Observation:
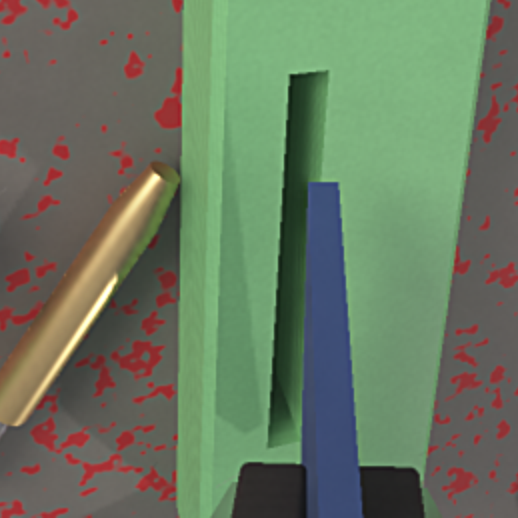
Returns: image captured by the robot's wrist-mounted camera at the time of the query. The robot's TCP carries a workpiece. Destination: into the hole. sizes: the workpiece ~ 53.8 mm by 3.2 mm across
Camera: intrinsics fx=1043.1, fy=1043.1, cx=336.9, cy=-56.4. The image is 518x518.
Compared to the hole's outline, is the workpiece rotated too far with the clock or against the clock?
against

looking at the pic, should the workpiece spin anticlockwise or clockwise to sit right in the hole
clockwise

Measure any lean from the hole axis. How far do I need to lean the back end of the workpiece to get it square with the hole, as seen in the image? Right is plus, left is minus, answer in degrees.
17°

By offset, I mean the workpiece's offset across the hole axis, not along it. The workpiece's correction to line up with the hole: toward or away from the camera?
Toward

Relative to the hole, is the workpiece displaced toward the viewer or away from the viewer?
Away from the viewer
